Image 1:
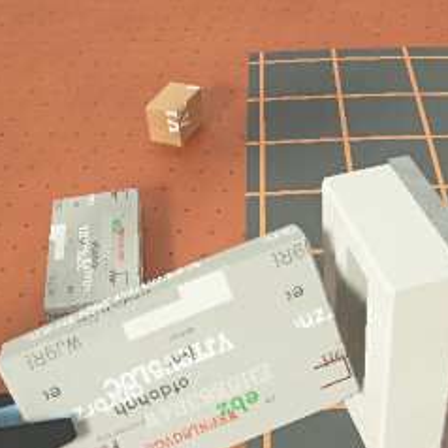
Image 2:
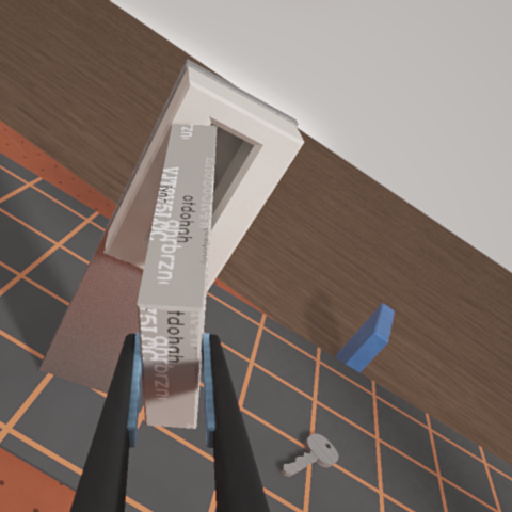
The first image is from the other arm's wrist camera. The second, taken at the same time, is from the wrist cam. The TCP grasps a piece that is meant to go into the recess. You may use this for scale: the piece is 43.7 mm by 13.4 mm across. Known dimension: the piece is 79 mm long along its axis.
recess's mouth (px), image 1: [350, 327]
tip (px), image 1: [329, 308]
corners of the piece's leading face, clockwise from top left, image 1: [297, 225], [307, 237], [360, 390], [348, 371]
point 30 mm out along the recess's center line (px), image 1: [234, 359]
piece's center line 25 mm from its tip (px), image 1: [235, 346]
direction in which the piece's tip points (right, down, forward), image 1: [0.92, -0.38, 0.10]
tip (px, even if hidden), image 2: [193, 186]
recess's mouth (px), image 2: [199, 196]
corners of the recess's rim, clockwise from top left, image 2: [211, 124], [255, 147], [188, 258], [148, 240]
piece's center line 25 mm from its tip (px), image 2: [187, 232]
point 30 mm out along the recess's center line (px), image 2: [202, 239]
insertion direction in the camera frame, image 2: [-0.01, -0.60, 0.80]
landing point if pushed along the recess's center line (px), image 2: [192, 181]
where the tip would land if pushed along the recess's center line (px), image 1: [344, 304]
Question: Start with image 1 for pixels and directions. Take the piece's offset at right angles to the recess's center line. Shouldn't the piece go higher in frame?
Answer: No
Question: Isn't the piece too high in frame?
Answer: Yes
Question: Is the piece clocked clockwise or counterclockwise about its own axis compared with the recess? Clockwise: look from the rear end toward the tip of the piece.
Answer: counterclockwise
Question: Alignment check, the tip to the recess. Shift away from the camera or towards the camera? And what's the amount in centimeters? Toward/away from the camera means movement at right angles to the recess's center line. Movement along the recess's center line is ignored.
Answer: 0.01 cm towards
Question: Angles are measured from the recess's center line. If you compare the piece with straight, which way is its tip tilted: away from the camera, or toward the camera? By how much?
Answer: Toward the camera, 8 degrees
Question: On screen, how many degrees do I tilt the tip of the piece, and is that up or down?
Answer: 6°, down
